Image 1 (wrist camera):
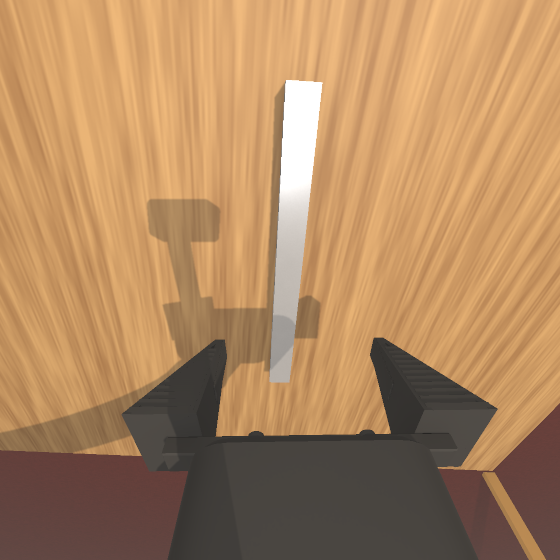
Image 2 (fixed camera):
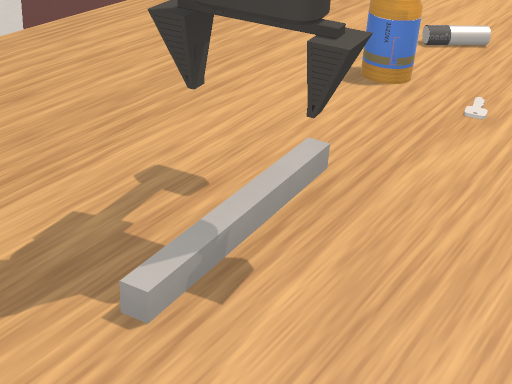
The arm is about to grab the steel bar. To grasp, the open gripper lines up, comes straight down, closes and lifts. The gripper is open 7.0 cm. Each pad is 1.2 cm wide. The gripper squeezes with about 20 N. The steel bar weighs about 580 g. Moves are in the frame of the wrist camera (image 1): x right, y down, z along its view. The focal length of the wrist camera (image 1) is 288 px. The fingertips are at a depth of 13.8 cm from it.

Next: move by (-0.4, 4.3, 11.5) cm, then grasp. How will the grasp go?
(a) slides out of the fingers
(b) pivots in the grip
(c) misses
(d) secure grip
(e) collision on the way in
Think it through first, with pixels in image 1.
Open fingertips: (246, 365) and (325, 364)
Their height above the table: 1.1 cm
Way in: clear.
The fingers overlap it by 0.9 cm from their tips.
Width at the pads: 1.7 cm
Once gripped, the pads press on it head-on.
Weight: about 580 g
Center of mass: (287, 269), 9.7 cm horizontally from the middle of where it's gripped
That's more twist than the pads can resist.
Answer: b

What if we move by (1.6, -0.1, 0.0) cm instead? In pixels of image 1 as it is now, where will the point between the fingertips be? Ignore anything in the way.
(331, 345)

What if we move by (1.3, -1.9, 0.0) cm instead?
(325, 308)
